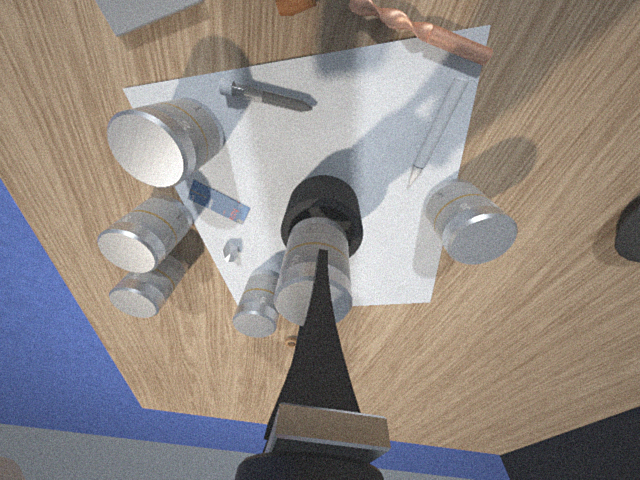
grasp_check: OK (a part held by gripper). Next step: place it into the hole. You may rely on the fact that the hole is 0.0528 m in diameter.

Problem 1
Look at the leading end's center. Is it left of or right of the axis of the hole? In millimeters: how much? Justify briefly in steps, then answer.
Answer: Leading end at [318, 240], hole at [321, 235]
Gap along the axis ≈ 8.4 mm
Pushed straight in, it lands at [318, 234]
Its miss has a component of 2.9 px left
Scale that way ≈ 1.22 px/mm
Offset = 2.9 / 1.22 = 2.4 mm
=> Left, 2.4 mm
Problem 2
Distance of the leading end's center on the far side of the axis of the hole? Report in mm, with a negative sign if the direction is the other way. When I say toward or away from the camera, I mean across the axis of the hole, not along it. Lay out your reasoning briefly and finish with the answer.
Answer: Leading end at [318, 240], hole at [321, 235]
Gap along the axis ≈ 8.4 mm
Pushed straight in, it lands at [318, 234]
Its miss has a component of 0.6 px closer to the camera
Scale that way ≈ 0.99 px/mm
Offset = 0.6 / 0.99 = 0.6 mm
=> -0.6
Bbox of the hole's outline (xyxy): [289, 207, 353, 259]
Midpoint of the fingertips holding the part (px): [313, 283]
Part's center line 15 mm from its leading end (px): [317, 253]
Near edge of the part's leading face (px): [320, 218]
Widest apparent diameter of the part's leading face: 53 px
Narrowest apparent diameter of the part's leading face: 42 px
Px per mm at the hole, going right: 1.2
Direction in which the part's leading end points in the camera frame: [0.05, -0.60, 0.80]
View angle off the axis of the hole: 36°
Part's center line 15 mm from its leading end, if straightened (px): [317, 253]
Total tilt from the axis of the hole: 0°
